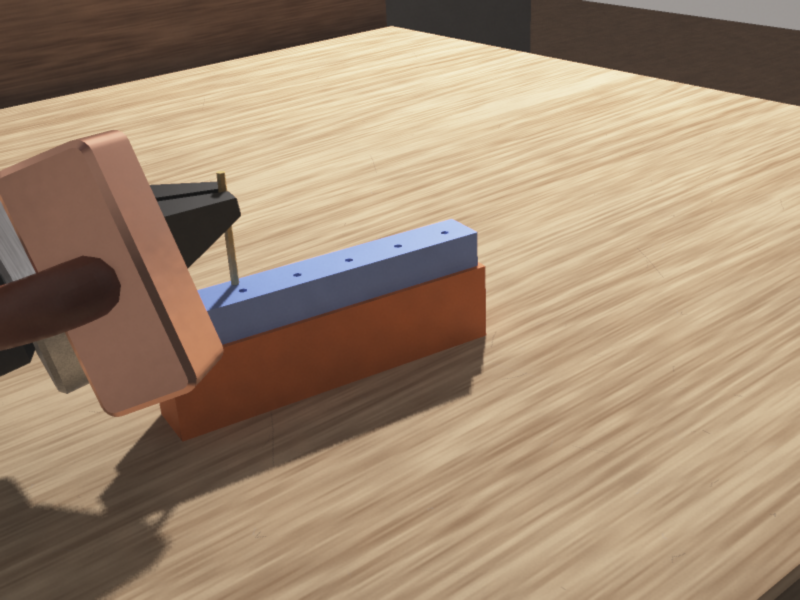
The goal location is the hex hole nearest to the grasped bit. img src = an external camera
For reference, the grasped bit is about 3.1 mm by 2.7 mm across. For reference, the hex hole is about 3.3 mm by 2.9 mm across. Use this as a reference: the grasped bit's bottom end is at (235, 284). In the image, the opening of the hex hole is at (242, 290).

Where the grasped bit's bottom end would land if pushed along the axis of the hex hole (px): (235, 284)

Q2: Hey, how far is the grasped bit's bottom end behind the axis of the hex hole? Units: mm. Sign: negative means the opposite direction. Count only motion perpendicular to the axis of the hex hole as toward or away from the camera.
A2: 5.8

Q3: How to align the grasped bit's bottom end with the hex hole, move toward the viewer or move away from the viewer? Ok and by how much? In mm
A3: Toward, 5.8 mm

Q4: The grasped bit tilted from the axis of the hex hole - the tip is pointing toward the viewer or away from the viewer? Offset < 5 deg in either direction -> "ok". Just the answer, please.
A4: ok

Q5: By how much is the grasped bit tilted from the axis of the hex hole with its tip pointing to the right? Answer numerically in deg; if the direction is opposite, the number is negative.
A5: 0.0
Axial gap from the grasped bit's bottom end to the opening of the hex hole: 0.1 mm

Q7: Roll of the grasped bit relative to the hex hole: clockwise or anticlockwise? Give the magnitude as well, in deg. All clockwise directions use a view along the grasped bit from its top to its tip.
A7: Hard to tell from this view: somewhere between 44.0 deg clockwise and 8.0 deg anticlockwise. I'd look again from closer, or from another side.
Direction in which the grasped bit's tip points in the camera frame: [0.05, 0.90, 0.44]
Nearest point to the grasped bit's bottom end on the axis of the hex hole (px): (242, 290)
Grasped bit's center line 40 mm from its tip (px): (220, 174)
